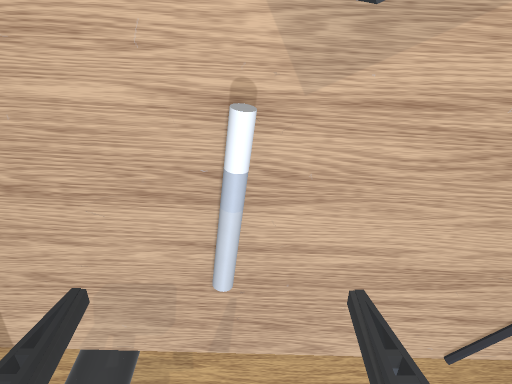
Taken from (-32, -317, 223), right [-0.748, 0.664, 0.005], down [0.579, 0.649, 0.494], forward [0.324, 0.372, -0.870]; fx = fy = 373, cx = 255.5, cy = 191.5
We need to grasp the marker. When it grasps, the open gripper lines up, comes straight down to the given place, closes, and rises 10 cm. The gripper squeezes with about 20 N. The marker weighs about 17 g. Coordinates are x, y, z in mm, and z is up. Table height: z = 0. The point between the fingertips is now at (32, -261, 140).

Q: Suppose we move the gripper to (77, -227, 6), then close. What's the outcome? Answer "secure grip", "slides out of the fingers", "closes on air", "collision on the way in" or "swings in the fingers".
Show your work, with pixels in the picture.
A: Open fingertips: (165, 211) and (279, 212)
Their height above the table: 6 mm
Way in: clear.
The fingers overlap it by 10 mm from their tips.
Width at the pads: 15 mm
Once gripped, the pads press on it about 5° from head-on.
Weight: about 17 g
Center of mass: (231, 207), 5 mm horizontally from the middle of where it's gripped
The pads can hold that.
Answer: secure grip

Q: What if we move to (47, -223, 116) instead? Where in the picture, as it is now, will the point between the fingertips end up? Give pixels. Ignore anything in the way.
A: (261, 321)

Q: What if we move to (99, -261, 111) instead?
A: (112, 322)

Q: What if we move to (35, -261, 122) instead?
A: (215, 263)

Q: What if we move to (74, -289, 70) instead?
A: (127, 199)

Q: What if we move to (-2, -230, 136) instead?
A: (365, 290)

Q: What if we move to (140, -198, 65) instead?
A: (176, 346)

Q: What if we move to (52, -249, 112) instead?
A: (209, 286)
